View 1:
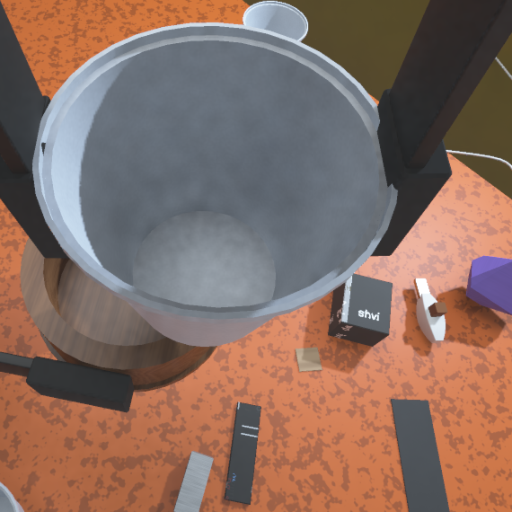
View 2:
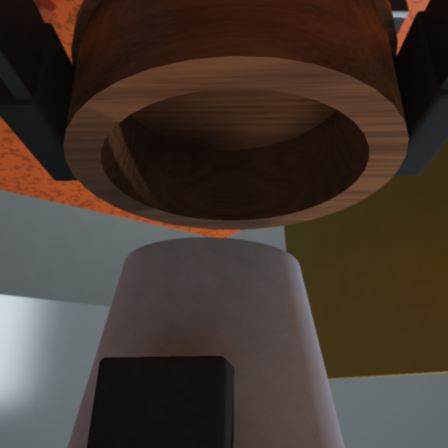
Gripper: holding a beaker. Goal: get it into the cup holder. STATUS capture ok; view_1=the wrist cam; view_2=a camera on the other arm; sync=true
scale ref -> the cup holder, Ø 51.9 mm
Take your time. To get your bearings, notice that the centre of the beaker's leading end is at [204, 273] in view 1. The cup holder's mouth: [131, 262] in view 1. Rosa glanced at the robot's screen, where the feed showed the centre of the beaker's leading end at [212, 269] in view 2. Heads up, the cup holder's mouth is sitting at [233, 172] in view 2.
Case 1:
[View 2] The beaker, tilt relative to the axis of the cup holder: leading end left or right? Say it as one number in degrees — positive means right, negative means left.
1
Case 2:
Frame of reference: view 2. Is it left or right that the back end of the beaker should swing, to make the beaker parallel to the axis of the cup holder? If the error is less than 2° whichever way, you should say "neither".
neither
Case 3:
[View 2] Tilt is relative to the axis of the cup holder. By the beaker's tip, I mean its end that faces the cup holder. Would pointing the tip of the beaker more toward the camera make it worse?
No
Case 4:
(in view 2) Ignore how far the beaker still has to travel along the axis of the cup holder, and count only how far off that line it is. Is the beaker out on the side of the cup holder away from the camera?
Yes
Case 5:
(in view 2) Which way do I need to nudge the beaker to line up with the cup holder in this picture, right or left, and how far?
Right, 5 mm
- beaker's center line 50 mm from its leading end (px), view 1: [216, 154]
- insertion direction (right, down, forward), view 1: [-0.06, 0.43, 0.90]
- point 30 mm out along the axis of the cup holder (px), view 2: [235, 325]
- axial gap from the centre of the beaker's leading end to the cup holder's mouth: 14 mm
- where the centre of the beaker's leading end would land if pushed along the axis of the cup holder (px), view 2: [212, 215]
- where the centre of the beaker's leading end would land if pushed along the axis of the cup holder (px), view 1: [200, 292]
